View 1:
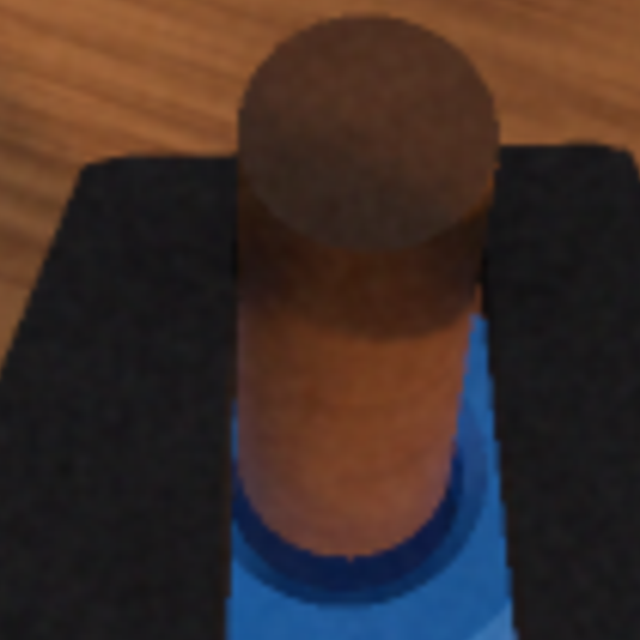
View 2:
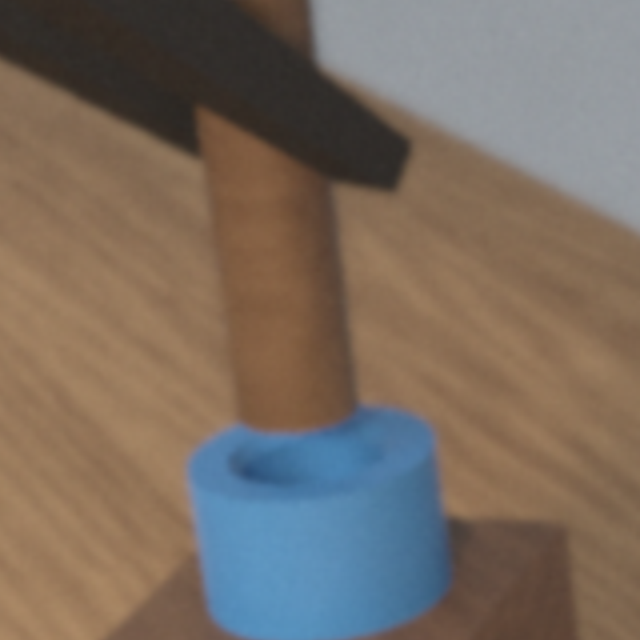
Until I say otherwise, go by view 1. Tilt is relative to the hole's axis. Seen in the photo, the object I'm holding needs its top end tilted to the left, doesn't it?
Yes

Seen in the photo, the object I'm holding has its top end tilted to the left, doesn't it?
No

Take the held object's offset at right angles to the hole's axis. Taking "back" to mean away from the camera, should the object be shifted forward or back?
back

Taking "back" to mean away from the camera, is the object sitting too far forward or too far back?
too far forward
